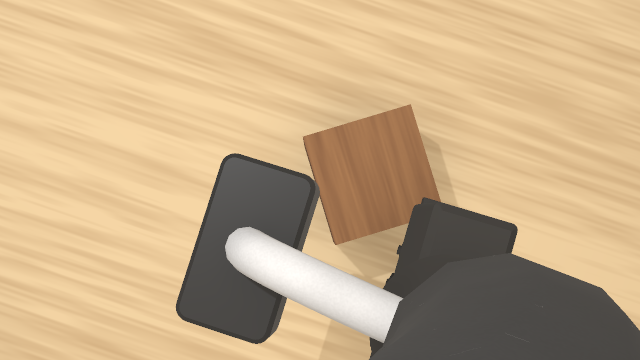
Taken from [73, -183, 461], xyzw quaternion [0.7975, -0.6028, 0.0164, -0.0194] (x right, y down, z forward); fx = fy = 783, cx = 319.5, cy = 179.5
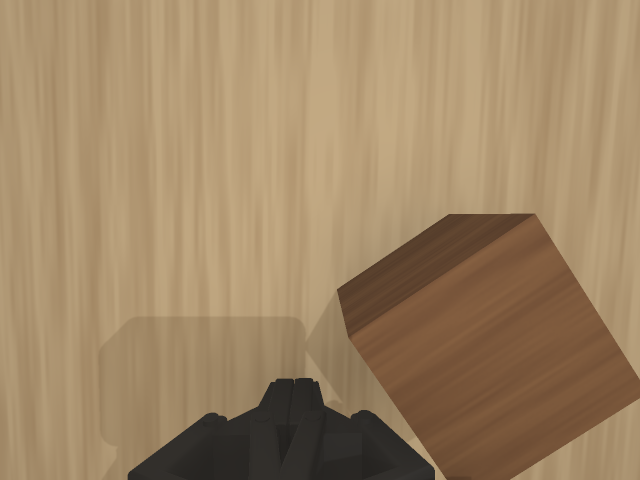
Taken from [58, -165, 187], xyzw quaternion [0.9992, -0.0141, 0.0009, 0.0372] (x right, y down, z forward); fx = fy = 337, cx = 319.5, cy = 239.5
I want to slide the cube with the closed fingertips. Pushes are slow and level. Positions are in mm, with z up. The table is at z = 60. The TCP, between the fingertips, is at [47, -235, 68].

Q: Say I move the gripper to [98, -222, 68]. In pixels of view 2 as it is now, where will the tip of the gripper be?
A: [433, 366]

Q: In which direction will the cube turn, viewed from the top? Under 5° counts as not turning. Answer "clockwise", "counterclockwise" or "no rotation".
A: counterclockwise
